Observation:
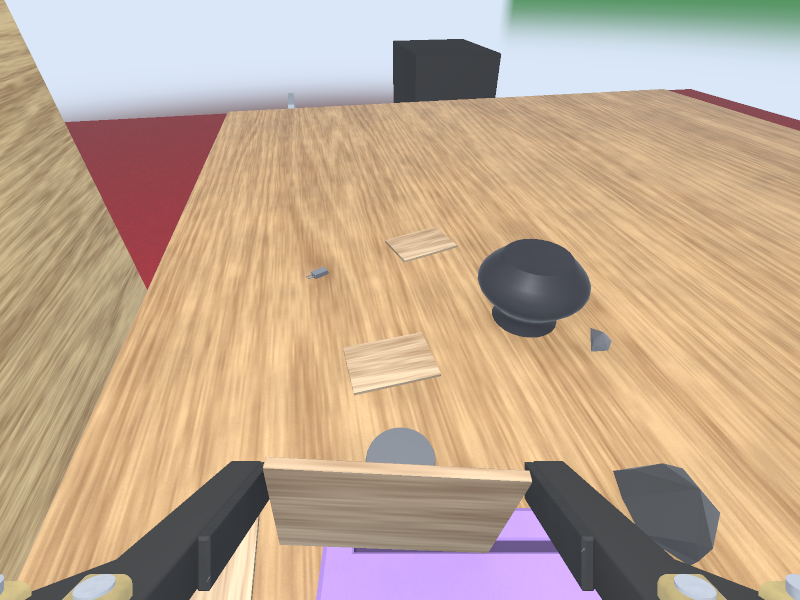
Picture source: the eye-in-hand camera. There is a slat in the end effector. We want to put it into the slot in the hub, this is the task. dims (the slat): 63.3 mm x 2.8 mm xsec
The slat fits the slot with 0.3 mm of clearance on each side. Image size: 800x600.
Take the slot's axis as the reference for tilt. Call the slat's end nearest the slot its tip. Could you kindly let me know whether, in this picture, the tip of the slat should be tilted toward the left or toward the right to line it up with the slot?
The tip should be tilted toward the right.
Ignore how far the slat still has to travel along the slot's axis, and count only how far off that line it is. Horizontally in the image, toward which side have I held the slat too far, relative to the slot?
The left.
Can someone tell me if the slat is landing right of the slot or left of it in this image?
It's landing left of it.
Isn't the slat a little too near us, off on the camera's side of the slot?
Yes
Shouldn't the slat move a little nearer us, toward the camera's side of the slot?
No
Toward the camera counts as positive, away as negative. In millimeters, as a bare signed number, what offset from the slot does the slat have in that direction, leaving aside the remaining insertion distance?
3.7
